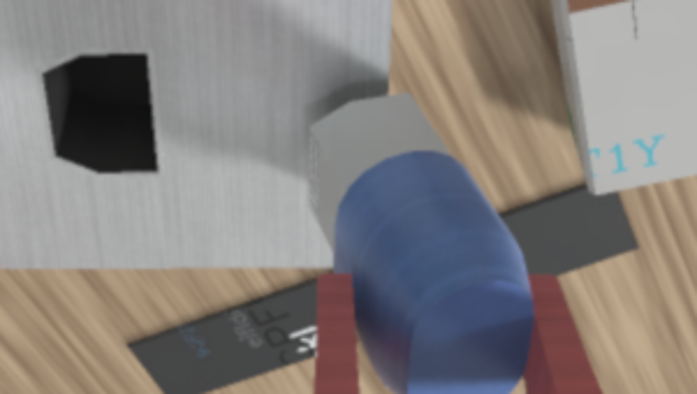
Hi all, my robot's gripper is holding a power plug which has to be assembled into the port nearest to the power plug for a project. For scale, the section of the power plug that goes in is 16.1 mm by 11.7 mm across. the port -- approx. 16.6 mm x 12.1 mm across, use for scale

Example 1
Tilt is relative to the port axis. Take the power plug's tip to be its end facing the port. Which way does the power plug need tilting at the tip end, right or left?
Right
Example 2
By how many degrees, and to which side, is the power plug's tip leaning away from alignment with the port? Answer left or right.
17 degrees, left
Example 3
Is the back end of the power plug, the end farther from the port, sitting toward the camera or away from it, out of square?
Toward the camera
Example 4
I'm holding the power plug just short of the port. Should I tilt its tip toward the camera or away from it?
Toward the camera.
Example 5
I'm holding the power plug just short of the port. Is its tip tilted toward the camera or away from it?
Away from the camera.
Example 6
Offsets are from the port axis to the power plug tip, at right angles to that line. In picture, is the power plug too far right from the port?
Yes
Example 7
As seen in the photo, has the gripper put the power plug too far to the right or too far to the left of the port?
It has put it too far to the right.
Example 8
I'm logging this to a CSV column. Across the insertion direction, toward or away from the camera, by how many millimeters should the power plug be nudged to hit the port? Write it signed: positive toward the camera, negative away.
0.8
